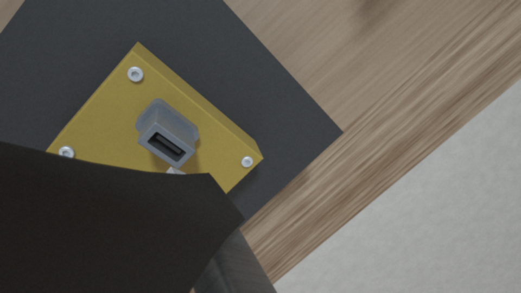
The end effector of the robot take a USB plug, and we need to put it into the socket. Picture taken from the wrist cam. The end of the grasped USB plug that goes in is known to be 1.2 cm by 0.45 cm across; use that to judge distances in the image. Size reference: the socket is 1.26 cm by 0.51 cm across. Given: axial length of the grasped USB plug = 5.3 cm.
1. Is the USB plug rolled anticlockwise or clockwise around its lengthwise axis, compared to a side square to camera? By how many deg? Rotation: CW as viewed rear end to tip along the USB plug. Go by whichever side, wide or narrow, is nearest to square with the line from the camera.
Anticlockwise, 31 degrees

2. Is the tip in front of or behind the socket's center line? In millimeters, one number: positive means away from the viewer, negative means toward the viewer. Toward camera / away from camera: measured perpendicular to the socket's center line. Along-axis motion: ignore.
+4

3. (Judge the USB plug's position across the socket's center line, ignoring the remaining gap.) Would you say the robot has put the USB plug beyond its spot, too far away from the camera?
Yes

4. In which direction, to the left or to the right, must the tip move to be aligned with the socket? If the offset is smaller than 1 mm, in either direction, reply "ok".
Left

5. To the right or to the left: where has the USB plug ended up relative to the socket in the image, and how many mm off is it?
To the right, 4 mm

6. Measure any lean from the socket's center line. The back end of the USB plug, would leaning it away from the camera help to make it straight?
No

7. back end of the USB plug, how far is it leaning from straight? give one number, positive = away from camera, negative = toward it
+6°

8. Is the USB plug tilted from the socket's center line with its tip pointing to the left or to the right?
Left
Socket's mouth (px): (167, 147)
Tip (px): (181, 178)
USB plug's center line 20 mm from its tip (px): (203, 224)
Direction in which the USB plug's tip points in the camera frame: [-0.48, -0.54, 0.69]
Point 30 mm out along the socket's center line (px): (164, 202)
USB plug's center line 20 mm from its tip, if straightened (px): (182, 221)
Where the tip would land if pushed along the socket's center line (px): (180, 157)
